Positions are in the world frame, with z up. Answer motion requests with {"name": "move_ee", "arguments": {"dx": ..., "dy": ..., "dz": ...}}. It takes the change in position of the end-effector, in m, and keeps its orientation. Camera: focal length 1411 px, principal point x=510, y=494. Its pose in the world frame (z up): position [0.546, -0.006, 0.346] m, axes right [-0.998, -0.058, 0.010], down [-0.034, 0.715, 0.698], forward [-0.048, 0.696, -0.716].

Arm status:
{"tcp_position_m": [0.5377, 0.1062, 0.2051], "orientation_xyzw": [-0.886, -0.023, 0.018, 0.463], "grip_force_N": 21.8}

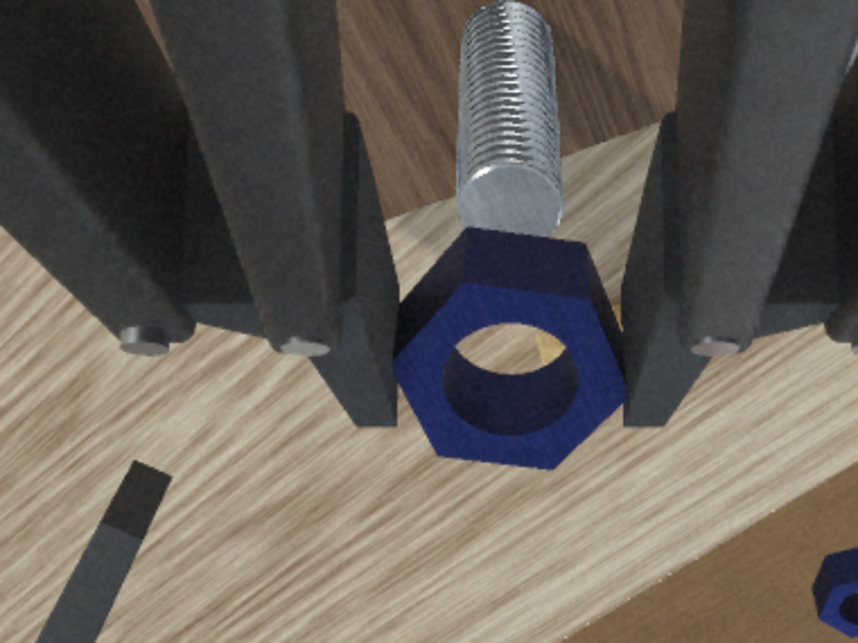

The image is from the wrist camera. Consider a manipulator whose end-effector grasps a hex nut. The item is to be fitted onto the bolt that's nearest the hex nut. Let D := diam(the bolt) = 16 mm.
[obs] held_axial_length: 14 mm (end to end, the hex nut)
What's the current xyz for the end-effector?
[0.5377, 0.1062, 0.2051]
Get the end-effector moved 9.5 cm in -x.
{"name": "move_ee", "arguments": {"dx": -0.0950, "dy": 0.0000, "dz": 0.0000}}
